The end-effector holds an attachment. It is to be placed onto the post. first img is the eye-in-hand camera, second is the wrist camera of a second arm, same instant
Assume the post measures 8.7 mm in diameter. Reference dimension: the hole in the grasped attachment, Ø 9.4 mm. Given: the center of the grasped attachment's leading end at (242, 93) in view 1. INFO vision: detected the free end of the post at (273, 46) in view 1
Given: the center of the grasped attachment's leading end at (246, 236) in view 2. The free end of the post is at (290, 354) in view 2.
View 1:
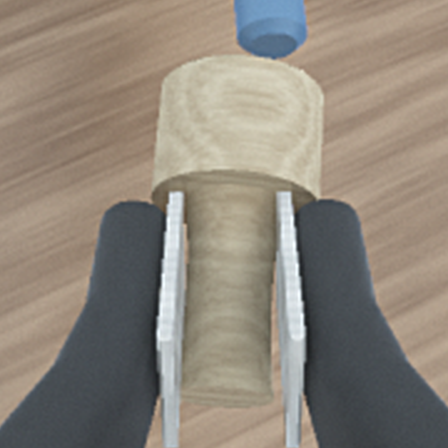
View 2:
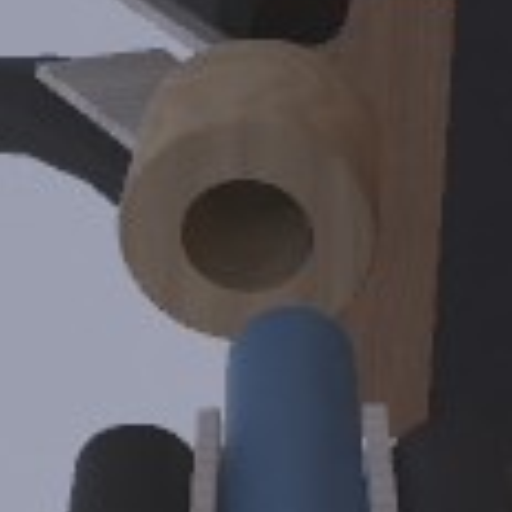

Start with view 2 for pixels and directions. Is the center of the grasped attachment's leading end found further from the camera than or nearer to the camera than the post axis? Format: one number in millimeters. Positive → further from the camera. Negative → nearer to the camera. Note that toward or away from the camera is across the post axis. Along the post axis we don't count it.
-5

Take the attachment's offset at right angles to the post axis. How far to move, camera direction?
5 mm away from the camera.

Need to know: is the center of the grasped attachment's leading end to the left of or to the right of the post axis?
Left

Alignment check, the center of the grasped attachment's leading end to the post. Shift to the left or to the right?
Right

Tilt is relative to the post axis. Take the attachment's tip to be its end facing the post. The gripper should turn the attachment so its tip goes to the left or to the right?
So the tip goes to the right.

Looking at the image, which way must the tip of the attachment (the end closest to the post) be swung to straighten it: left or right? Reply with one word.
right

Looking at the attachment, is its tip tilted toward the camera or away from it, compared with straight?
away

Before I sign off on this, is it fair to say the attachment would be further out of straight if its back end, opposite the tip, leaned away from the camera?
No
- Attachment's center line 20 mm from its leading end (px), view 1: (231, 257)
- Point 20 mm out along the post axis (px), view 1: (288, 194)
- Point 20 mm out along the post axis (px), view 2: (287, 236)
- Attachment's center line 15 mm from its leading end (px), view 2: (262, 139)
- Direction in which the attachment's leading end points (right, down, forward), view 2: [-0.07, 0.64, -0.77]
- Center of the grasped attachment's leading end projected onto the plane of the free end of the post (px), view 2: (245, 288)
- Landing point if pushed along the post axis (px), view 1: (237, 31)

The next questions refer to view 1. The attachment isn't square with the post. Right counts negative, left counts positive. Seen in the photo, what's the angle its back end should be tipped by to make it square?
-8°
